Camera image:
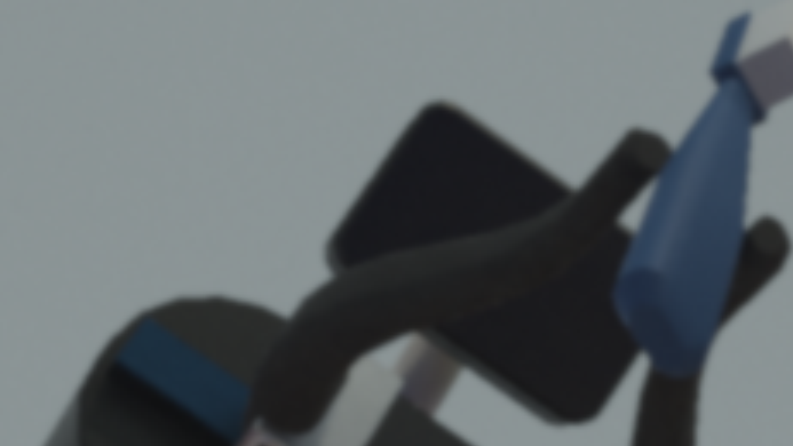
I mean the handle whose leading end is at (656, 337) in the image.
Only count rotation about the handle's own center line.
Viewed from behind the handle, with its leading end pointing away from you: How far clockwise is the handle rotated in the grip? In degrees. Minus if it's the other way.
-24

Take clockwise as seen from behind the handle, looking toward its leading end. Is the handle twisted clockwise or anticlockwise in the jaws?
anticlockwise

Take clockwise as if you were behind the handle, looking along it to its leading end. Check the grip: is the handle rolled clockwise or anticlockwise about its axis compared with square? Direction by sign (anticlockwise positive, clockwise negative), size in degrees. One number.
+24

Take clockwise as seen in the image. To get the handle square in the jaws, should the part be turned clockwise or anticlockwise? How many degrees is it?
anticlockwise, 24°
